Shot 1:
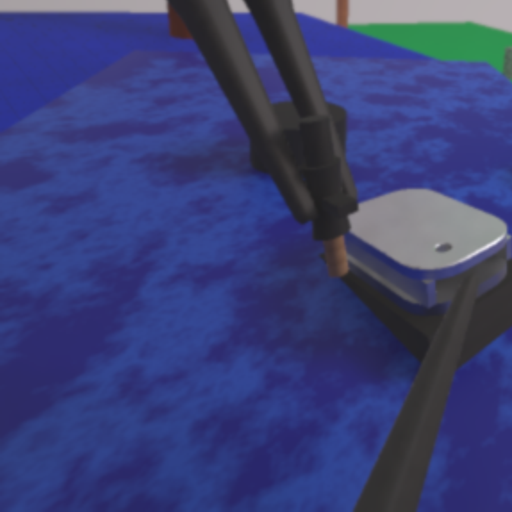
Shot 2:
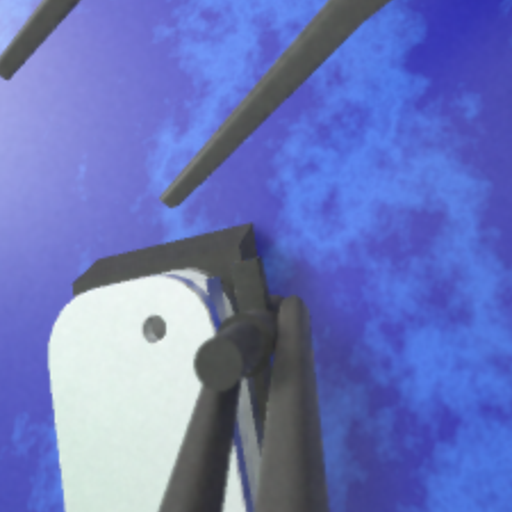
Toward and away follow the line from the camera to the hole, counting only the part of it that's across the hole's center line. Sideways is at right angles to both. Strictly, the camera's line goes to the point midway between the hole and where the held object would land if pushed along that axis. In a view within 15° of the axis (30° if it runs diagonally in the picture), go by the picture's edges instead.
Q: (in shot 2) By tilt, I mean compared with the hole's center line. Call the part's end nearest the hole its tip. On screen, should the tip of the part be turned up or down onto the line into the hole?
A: down

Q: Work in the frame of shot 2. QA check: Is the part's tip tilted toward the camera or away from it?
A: The tip is tilted 3.6° away from the camera.

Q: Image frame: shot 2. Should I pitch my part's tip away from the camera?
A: No.

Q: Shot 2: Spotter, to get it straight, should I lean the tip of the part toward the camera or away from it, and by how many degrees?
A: Toward the camera, 3.6°

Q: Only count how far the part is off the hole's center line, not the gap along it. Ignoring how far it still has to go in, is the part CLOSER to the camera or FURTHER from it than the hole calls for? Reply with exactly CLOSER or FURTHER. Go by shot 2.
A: CLOSER
